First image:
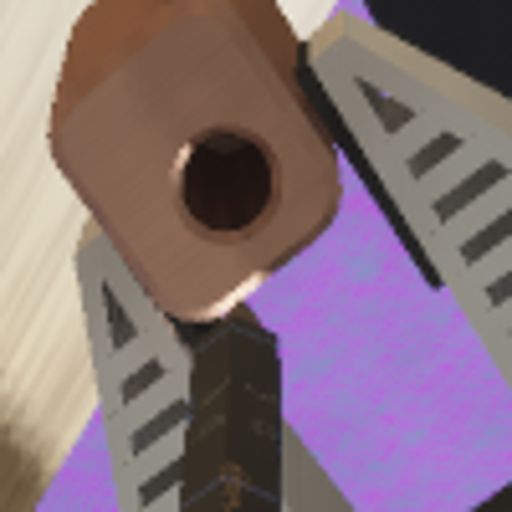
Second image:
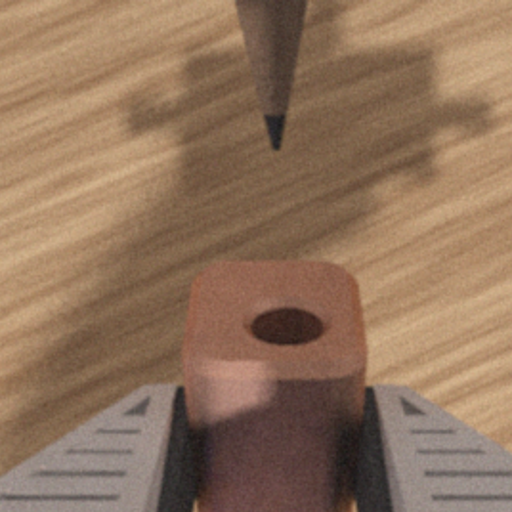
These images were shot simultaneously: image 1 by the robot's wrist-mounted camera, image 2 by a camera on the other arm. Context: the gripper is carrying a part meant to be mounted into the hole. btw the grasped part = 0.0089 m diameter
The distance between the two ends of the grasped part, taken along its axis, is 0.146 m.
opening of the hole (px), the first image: (226, 186)
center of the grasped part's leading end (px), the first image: (240, 303)
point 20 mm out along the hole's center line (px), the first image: (226, 244)
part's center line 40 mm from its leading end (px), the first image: (233, 472)
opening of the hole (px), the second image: (287, 320)
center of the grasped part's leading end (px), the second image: (276, 149)
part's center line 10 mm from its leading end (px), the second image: (272, 45)
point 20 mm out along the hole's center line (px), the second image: (289, 167)
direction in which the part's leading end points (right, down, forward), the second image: [0.03, 0.73, 0.69]
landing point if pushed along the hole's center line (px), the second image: (276, 339)
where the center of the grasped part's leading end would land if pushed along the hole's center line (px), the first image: (240, 230)
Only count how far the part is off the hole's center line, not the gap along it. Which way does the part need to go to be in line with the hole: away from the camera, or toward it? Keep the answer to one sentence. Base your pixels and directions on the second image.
It needs to go away from the camera.
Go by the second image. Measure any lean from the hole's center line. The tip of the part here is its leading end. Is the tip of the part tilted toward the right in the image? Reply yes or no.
yes
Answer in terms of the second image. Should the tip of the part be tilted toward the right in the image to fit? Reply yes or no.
no
